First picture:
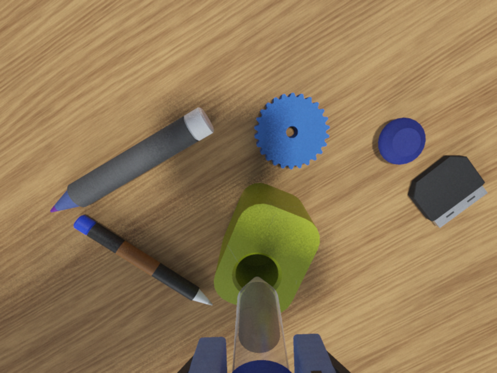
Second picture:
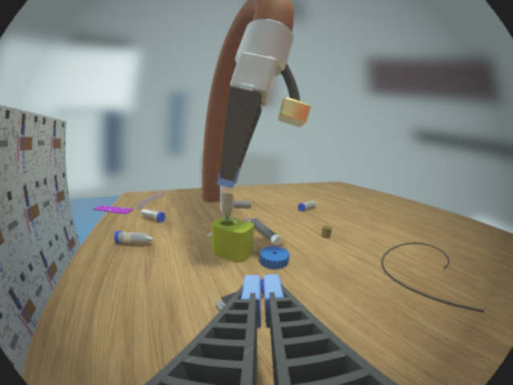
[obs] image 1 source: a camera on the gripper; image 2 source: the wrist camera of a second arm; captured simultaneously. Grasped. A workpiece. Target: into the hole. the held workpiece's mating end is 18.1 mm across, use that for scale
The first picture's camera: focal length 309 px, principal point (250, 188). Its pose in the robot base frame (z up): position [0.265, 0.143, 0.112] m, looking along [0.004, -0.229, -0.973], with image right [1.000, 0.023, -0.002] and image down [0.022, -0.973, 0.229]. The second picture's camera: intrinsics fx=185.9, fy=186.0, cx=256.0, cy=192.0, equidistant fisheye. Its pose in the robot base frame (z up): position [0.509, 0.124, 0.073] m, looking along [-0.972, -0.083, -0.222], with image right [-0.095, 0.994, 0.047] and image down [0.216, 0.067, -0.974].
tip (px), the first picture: (257, 280)
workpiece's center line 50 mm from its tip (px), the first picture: (260, 359)
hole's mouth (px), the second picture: (228, 222)
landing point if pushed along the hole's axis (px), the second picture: (227, 222)

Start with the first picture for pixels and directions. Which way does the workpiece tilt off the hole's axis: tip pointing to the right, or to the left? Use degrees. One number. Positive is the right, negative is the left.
0.0
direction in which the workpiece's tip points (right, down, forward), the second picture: [-0.05, 0.97, 0.22]
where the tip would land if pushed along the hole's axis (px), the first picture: (257, 278)
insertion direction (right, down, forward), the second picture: [-0.05, 0.97, 0.22]
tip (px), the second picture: (227, 220)
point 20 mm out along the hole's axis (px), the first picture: (257, 298)
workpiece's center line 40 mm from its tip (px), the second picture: (227, 193)
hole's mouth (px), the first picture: (257, 275)
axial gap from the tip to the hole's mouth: 0.24 cm
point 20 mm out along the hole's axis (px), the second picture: (228, 209)
